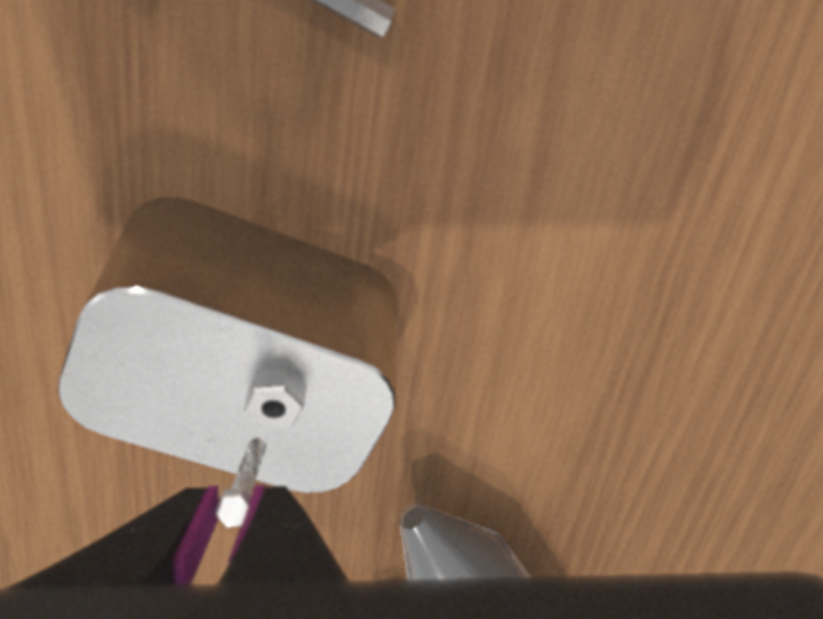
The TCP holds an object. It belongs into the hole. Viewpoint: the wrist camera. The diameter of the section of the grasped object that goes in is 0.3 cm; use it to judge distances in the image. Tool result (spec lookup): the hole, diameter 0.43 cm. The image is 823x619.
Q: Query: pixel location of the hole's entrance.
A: (273, 409)

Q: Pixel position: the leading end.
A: (257, 445)

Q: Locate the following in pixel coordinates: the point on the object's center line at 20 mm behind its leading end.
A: (234, 508)

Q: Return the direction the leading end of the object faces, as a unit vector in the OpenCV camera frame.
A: [-0.04, -0.19, 0.98]

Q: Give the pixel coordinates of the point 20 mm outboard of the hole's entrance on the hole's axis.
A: (256, 503)

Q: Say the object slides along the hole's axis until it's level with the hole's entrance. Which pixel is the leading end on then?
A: (264, 407)

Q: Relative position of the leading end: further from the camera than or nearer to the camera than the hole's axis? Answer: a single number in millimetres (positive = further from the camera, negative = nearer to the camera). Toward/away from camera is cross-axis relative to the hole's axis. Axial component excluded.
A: -0.1

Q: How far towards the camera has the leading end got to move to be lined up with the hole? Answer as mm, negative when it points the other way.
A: -0.1

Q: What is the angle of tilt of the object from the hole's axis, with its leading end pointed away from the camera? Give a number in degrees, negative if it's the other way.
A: +21

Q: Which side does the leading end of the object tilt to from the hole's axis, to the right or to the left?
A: right

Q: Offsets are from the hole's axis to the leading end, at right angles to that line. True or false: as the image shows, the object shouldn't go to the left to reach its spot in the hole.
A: True

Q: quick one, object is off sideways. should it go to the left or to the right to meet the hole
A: to the right
